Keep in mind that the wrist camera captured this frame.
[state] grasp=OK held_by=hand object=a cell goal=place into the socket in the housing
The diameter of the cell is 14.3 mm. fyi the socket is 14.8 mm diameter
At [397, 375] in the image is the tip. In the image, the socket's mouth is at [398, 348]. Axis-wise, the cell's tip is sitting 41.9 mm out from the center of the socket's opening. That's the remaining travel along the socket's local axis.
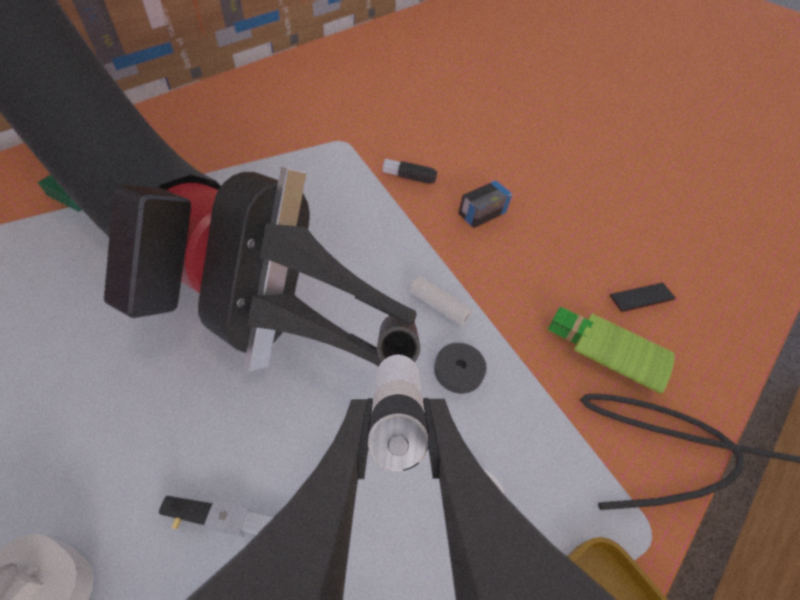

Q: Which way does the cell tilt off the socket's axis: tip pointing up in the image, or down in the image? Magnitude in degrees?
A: 0.0°
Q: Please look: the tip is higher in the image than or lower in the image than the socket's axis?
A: higher
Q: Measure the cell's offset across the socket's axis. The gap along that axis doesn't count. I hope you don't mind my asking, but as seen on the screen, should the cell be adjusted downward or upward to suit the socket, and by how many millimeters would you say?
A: Downward, 1.8 mm
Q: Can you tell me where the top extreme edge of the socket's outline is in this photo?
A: [398, 331]
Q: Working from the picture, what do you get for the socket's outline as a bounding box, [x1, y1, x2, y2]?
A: [381, 331, 415, 364]
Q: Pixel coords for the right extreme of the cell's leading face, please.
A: [418, 375]
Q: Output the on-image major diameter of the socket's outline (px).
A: 34
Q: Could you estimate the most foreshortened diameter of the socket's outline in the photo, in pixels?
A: 33
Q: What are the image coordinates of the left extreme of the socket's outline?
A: [381, 348]
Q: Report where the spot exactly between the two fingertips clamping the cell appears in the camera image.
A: [398, 405]
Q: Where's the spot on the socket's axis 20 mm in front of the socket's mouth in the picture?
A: [398, 361]
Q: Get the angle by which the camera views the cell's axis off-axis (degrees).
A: 18.4
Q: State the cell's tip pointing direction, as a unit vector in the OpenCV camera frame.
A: [-0.01, -0.16, 0.99]
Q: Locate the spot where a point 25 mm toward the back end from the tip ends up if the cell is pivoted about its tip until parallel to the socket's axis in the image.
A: [398, 402]
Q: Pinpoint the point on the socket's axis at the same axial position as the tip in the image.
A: [399, 380]
